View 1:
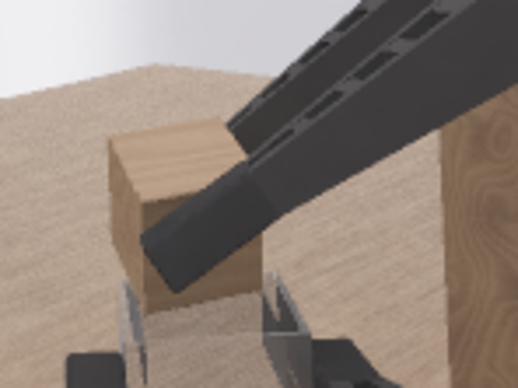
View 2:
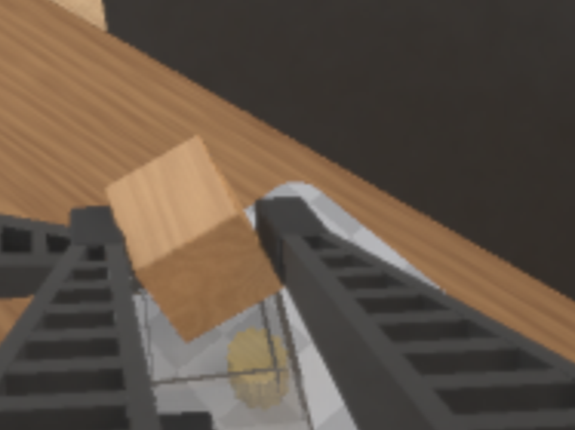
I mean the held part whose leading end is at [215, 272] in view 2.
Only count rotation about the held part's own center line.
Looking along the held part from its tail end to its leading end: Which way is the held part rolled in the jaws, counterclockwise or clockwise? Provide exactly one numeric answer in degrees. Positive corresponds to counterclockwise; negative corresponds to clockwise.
+12
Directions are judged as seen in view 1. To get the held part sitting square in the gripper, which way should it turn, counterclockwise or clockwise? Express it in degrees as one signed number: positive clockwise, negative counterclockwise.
+12
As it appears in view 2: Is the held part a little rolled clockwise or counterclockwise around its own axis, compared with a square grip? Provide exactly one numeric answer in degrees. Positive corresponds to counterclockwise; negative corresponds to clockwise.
+12
